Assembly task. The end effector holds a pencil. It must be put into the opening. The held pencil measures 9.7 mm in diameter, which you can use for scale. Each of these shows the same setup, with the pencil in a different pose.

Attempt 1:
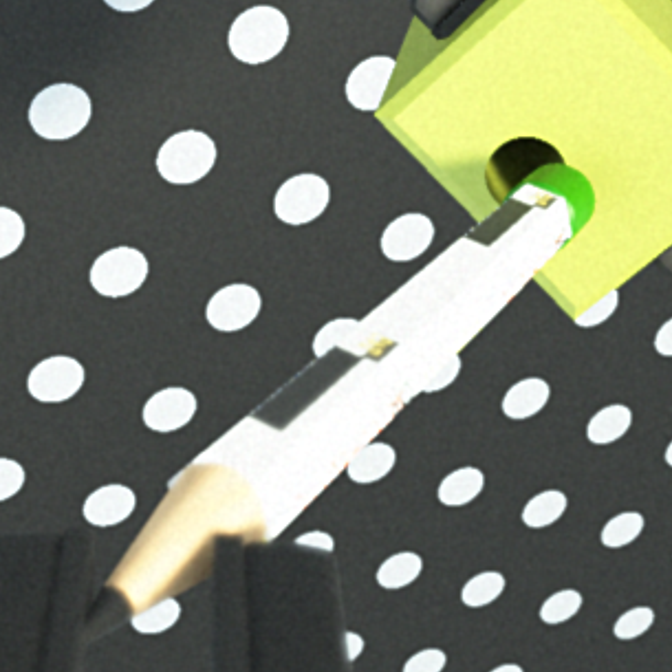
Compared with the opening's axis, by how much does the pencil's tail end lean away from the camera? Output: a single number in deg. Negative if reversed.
-2
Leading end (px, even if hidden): [560, 197]

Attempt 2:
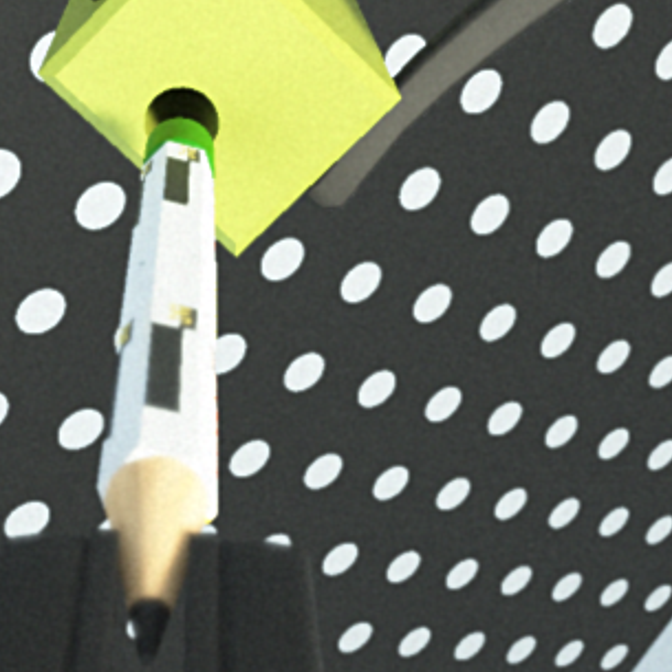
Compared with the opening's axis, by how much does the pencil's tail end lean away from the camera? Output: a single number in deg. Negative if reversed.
0
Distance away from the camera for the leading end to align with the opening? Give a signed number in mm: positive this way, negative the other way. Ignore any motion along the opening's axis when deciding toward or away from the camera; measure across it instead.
0.0
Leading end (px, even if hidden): [179, 149]

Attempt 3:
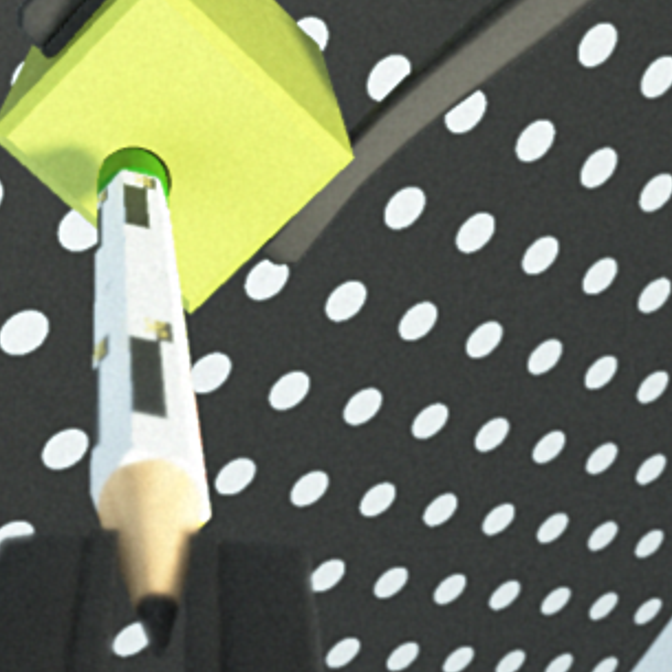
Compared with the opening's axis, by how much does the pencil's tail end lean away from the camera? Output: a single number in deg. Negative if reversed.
-3
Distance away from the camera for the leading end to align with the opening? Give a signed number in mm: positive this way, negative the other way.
3.9
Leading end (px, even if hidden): [131, 180]

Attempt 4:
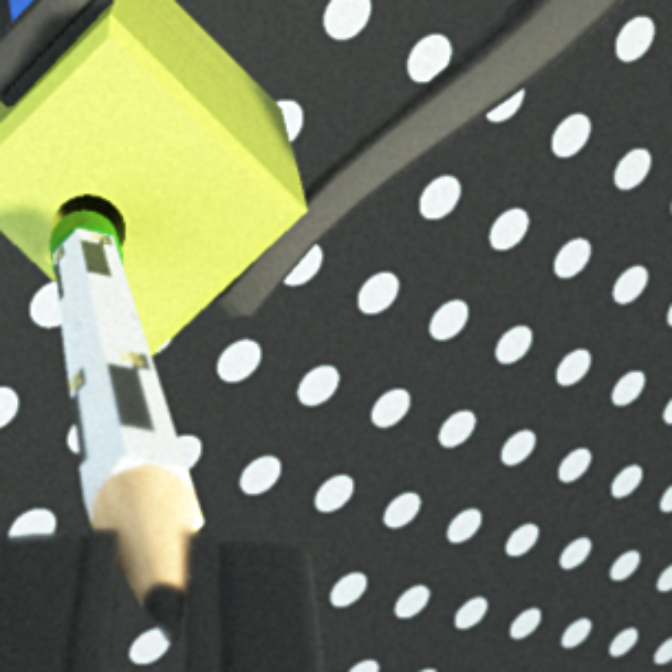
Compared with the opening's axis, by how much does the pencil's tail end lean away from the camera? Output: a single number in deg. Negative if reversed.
-5
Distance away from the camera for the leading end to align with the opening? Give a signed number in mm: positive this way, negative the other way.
1.4
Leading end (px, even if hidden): [83, 242]

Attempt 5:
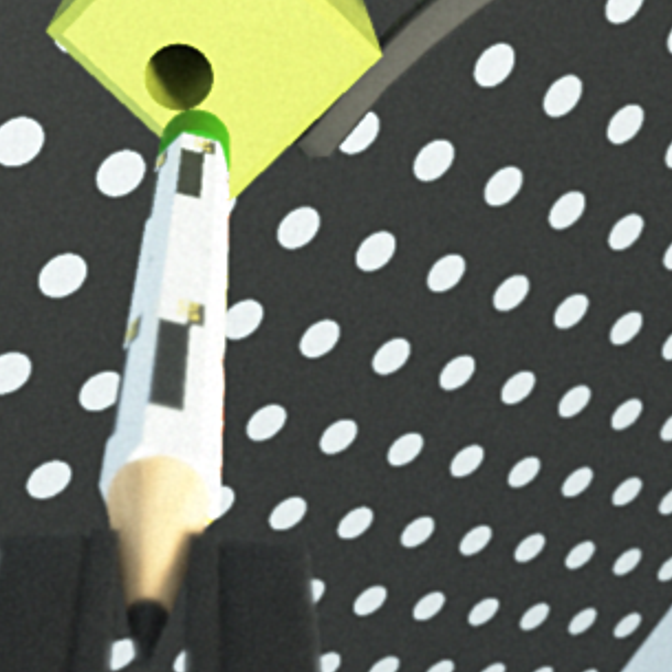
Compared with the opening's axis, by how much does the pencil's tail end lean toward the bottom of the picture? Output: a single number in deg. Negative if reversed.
0
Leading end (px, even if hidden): [195, 140]

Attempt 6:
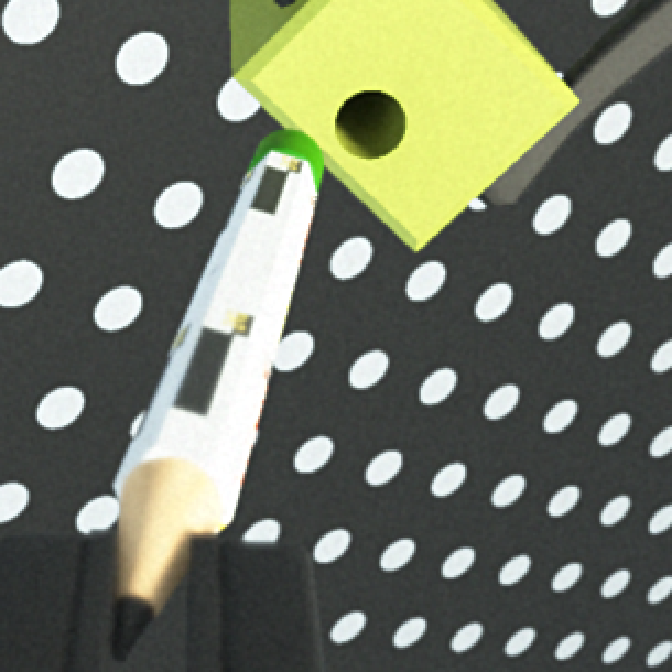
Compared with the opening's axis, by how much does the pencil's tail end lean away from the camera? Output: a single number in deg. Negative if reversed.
-3
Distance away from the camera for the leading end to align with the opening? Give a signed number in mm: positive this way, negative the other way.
5.4
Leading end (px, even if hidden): [289, 160]

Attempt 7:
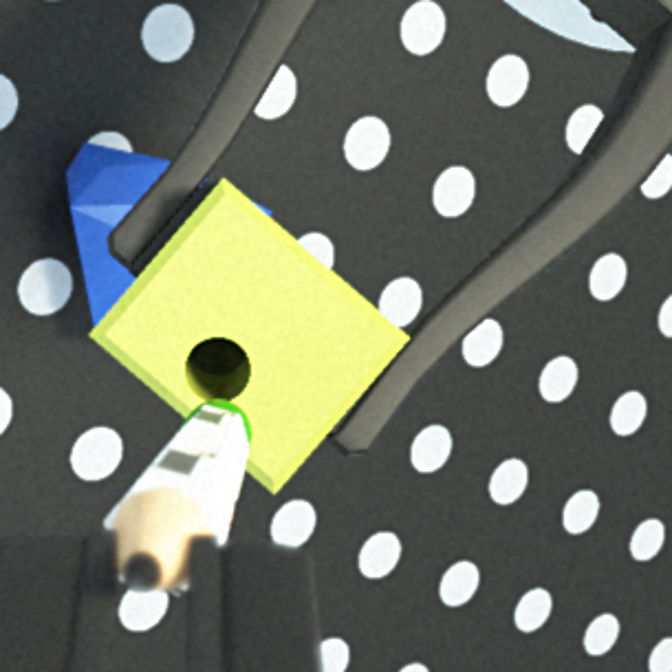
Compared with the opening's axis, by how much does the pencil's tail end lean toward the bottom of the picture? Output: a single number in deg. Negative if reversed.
-4
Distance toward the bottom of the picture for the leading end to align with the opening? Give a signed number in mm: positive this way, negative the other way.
-4.6
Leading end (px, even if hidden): [218, 432]

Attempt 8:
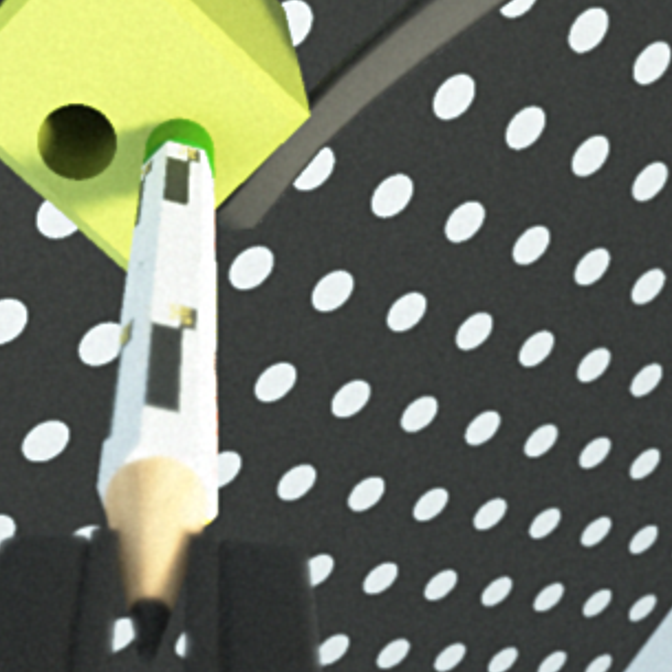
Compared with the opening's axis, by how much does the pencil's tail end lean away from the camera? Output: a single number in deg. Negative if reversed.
0
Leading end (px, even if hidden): [179, 149]
